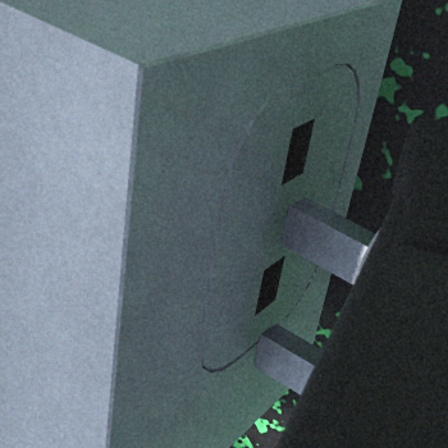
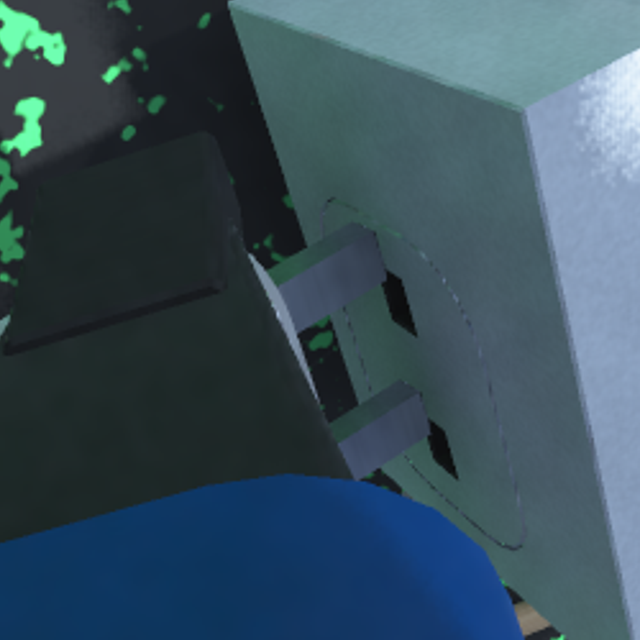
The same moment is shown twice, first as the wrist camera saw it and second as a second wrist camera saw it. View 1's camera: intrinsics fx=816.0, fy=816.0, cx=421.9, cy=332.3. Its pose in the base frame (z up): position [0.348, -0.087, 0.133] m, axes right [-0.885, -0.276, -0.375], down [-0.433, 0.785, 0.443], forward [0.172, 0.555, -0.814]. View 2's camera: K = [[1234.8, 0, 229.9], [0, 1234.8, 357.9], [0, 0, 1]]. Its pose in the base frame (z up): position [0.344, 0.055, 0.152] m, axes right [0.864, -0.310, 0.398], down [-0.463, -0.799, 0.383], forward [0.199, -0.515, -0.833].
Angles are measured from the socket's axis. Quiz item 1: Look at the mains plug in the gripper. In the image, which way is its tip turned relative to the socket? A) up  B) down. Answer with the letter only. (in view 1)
A

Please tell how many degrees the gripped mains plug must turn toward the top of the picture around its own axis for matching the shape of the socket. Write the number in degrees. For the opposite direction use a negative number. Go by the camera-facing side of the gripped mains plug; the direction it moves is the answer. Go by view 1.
-0.4

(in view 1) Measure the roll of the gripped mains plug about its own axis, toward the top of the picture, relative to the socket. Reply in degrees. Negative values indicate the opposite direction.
0.4

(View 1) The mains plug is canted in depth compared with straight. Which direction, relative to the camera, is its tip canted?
Away from the camera

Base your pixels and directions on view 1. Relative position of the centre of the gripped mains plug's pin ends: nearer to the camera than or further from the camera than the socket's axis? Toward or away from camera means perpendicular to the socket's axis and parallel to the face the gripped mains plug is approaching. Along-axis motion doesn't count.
Further

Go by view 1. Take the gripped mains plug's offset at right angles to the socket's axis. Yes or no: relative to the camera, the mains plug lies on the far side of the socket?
Yes
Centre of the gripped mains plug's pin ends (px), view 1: [276, 284]
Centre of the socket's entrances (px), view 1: [283, 222]
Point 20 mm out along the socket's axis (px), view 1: [407, 281]
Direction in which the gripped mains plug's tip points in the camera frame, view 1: [-0.85, -0.47, 0.24]
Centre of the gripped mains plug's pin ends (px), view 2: [396, 329]
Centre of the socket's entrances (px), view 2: [418, 376]
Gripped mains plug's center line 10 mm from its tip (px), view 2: [326, 373]
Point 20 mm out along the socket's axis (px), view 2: [275, 456]
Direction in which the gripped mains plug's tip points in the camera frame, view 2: [0.83, -0.49, 0.27]
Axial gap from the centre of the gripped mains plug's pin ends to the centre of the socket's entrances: 2 mm
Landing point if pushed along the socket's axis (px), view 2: [410, 322]
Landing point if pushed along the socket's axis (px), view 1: [265, 279]

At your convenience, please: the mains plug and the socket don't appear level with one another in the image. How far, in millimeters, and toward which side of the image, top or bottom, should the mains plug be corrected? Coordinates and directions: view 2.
Toward the bottom, 6 mm

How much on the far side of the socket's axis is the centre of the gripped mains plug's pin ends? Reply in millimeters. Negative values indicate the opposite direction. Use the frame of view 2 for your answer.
-7
